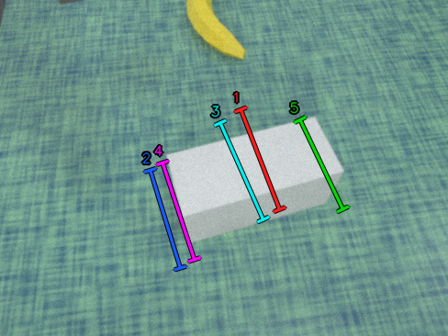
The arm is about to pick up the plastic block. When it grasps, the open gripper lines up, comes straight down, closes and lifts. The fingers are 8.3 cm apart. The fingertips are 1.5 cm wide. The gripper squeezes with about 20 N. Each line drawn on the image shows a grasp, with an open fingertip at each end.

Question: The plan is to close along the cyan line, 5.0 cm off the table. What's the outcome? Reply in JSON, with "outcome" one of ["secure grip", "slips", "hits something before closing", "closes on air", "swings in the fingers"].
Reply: {"outcome": "secure grip"}
